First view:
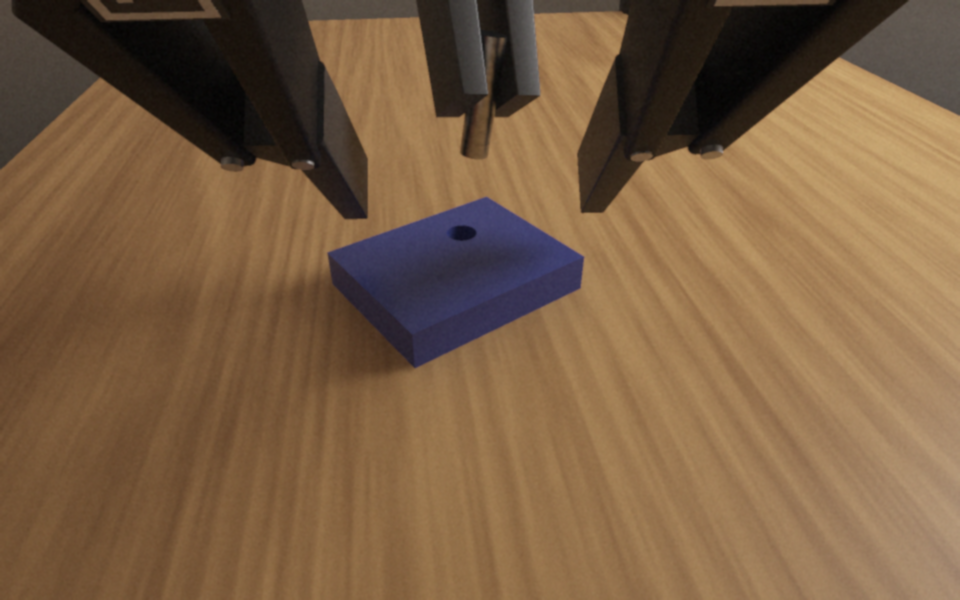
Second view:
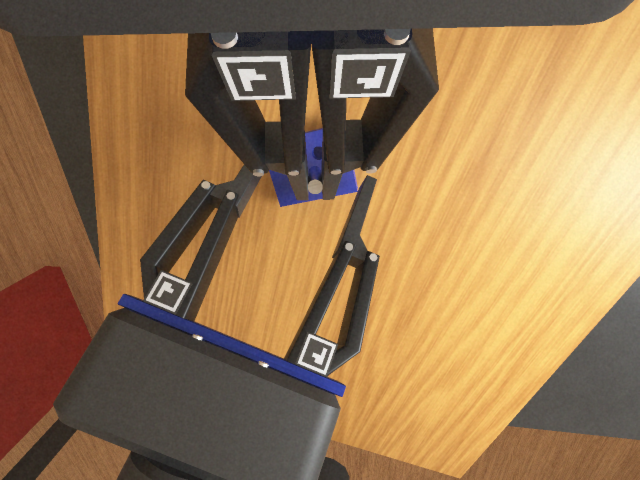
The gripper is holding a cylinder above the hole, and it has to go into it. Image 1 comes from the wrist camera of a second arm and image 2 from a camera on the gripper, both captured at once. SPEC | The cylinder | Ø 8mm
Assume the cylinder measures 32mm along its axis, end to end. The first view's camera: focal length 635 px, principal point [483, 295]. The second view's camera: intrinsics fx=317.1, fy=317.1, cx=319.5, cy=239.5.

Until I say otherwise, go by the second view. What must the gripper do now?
Swing the cylinder's rear end 9 deg left, pivoting on its tip. Shift the cylinder 2 mm left and 6 mm up in the image. Then push it straight in.
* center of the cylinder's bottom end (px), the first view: [473, 154]
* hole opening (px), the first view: [461, 232]
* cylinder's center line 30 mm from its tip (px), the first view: [490, 41]
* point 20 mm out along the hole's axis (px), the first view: [460, 173]
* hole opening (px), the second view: [318, 153]
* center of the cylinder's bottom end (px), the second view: [314, 172]
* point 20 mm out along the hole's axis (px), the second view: [314, 159]
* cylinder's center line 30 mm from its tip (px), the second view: [315, 186]
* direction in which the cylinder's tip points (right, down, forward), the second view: [-0.02, -0.44, 0.90]
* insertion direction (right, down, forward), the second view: [0.13, -0.43, 0.89]
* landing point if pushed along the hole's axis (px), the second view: [320, 162]
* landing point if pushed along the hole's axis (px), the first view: [474, 241]
